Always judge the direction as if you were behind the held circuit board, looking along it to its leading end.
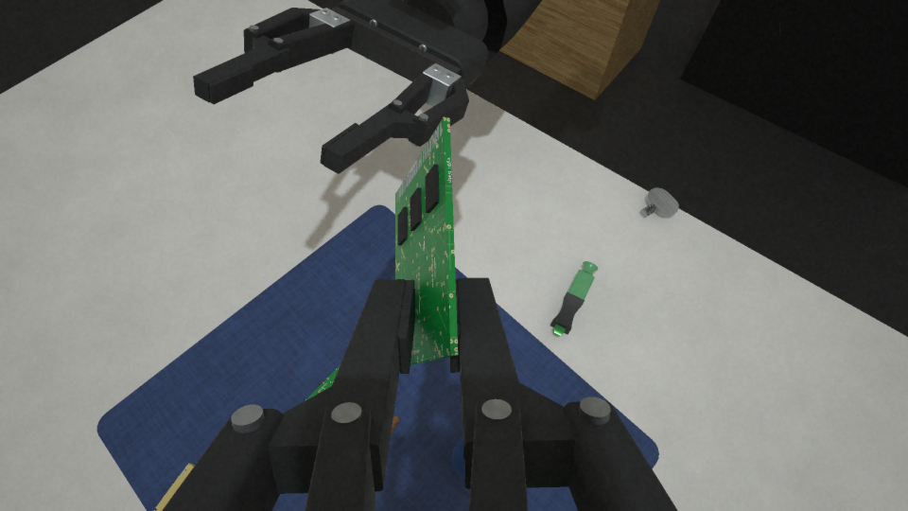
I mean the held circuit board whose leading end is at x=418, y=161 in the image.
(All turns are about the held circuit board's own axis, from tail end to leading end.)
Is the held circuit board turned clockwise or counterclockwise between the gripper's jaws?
Clockwise

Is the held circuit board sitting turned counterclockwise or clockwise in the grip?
Clockwise
